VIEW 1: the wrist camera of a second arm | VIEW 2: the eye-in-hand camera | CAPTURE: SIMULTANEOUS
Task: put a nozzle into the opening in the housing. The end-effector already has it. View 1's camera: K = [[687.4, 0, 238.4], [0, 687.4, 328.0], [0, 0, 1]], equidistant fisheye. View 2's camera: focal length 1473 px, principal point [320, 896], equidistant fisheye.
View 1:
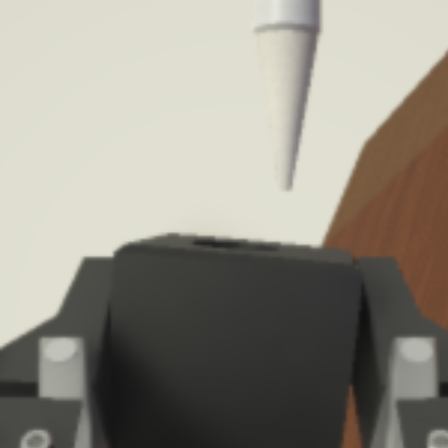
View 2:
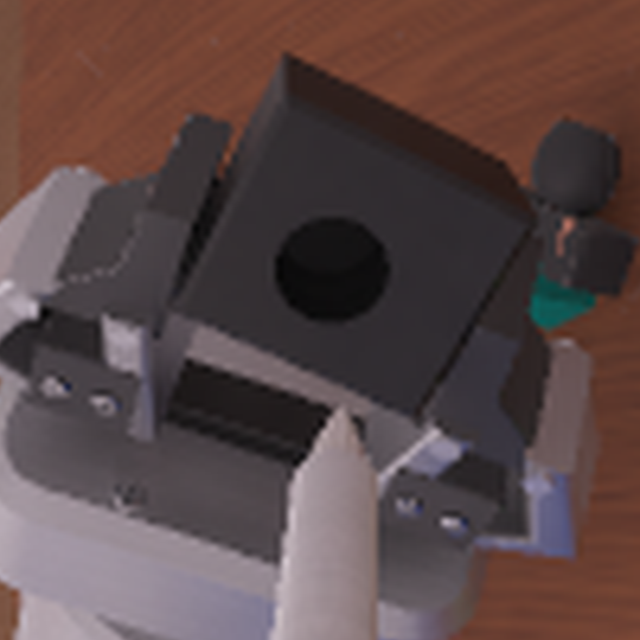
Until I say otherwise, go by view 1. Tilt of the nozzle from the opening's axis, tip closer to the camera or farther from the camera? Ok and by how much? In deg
0°
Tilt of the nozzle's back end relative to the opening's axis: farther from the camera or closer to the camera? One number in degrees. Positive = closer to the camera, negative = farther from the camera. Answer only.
0
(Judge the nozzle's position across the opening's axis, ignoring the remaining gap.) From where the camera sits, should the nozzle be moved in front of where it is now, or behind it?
behind
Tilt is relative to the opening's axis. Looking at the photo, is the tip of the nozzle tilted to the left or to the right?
To the right.
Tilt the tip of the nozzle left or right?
Left
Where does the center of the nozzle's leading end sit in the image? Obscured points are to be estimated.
[284, 191]
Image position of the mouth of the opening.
[234, 245]
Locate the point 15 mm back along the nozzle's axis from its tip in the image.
[286, 89]
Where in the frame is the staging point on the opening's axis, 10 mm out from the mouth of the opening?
[239, 186]
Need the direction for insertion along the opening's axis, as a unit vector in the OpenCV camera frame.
[-0.08, 0.98, 0.20]
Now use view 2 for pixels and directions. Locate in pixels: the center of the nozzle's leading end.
[340, 414]
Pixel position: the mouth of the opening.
[332, 270]
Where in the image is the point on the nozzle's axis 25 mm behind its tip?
[335, 492]
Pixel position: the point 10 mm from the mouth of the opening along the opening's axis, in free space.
[334, 294]
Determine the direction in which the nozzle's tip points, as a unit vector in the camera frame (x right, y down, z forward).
[0.04, -0.64, 0.76]
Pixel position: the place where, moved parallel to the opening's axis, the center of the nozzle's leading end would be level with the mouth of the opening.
[338, 386]
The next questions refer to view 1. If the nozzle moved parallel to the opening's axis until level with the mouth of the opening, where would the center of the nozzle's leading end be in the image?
[278, 257]
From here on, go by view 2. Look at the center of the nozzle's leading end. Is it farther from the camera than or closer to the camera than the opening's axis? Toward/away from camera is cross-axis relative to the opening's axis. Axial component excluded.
farther
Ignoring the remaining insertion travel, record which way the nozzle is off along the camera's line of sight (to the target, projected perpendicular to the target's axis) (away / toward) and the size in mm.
Away, 16.8 mm
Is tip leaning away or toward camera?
away
